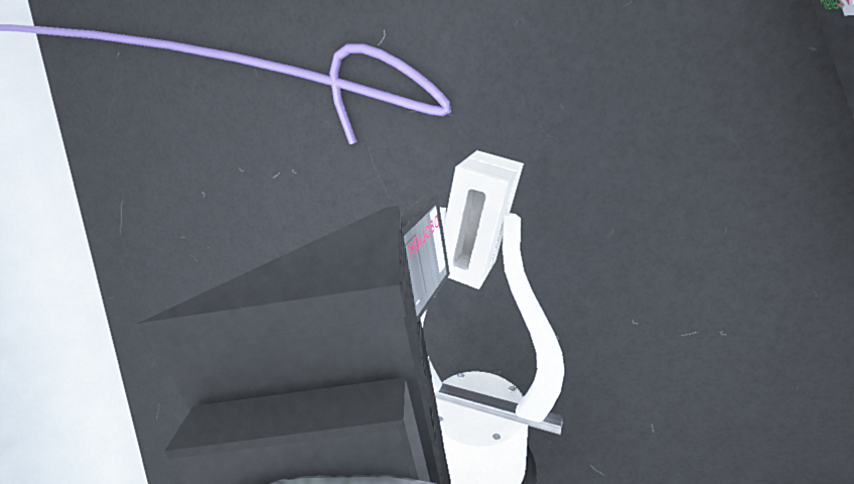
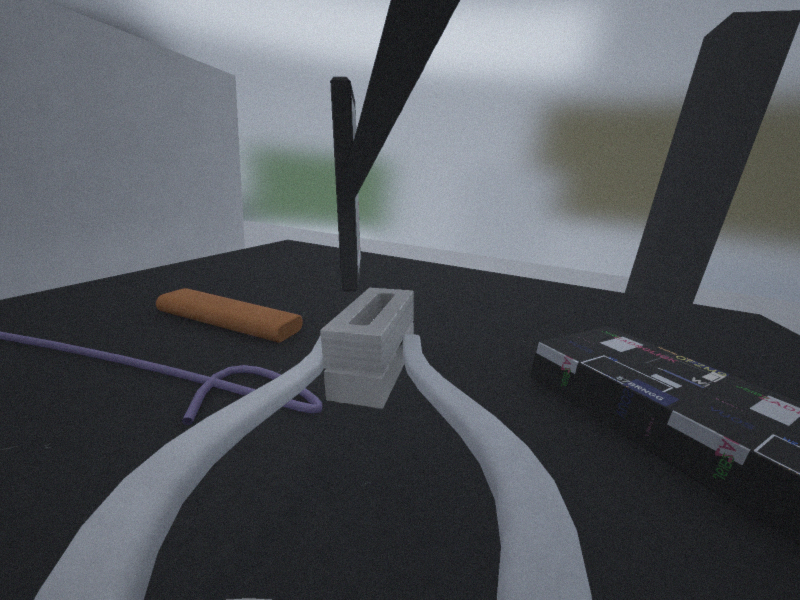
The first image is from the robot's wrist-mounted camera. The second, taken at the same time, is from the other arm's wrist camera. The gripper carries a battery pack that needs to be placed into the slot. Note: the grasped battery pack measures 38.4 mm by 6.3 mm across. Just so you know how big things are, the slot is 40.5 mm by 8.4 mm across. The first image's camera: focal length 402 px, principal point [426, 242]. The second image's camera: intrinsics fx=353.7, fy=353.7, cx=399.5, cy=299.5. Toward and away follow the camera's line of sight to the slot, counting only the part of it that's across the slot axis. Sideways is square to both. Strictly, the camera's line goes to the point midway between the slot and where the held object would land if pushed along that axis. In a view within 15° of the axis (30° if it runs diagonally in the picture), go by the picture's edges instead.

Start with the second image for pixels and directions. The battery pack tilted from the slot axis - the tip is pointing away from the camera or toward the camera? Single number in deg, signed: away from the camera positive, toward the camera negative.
2
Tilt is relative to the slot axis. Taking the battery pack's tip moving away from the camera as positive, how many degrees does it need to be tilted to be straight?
-2°
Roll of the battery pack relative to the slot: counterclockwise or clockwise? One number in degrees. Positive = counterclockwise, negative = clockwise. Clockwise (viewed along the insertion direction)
18
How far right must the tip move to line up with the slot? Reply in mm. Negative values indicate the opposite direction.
9
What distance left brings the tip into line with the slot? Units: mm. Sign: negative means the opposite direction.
-9
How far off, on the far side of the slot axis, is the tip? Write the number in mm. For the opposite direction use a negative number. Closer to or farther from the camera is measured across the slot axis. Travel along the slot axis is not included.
4
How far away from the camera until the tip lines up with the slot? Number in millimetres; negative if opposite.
-4
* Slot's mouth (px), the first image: [467, 232]
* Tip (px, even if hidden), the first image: [438, 235]
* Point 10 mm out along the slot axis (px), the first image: [460, 241]
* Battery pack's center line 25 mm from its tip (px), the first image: [414, 263]
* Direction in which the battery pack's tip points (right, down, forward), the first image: [0.39, -0.45, 0.80]
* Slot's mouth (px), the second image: [373, 306]
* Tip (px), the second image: [352, 277]
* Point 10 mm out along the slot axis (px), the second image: [373, 284]
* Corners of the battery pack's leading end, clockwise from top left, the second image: [349, 266], [358, 266], [355, 291], [344, 291]
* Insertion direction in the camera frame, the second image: [0.01, 0.95, 0.32]
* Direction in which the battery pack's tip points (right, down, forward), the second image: [-0.01, 0.94, 0.35]
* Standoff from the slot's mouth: 12 mm
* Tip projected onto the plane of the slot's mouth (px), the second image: [353, 304]
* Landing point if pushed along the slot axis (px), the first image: [448, 224]
